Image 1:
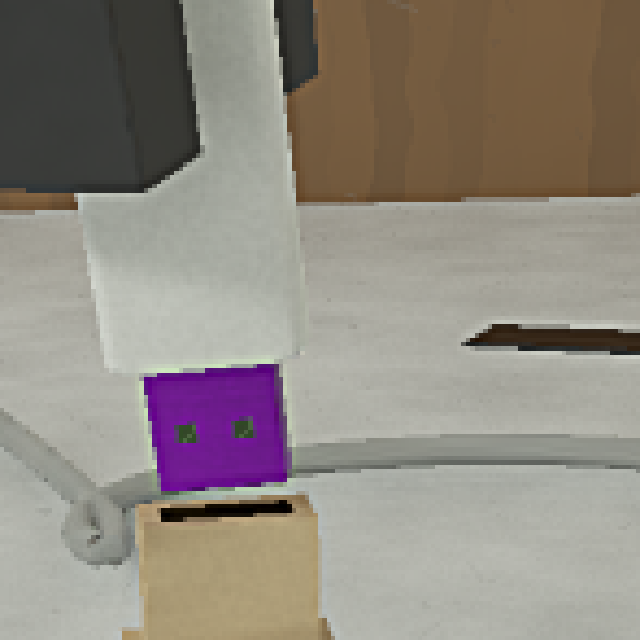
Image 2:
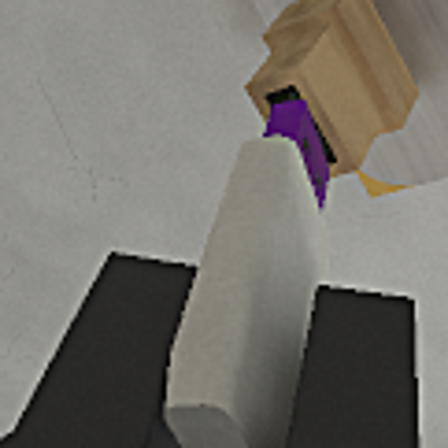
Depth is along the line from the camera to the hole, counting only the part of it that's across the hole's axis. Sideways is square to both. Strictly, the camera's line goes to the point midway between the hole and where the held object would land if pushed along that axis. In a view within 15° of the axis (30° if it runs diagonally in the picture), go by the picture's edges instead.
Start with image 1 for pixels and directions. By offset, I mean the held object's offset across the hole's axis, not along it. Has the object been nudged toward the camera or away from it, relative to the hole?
Toward it
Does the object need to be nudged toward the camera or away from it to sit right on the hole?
Away from it
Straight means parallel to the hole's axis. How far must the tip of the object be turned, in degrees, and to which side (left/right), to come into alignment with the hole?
6 degrees, left
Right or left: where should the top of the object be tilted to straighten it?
right
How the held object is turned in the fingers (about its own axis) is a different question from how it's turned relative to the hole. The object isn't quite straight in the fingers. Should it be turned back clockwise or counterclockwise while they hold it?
It should be turned back clockwise, 20 degrees.
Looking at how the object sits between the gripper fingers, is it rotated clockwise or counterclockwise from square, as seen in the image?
Counterclockwise
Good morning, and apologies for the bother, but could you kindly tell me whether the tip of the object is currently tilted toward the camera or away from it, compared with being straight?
Away
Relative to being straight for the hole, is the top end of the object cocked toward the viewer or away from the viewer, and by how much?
Toward the viewer, 9°
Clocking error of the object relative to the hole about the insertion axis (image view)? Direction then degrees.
CW 15 deg
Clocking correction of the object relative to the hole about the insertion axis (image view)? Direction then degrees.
CCW 15 deg
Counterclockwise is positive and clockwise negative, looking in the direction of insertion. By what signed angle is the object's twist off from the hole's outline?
-15°
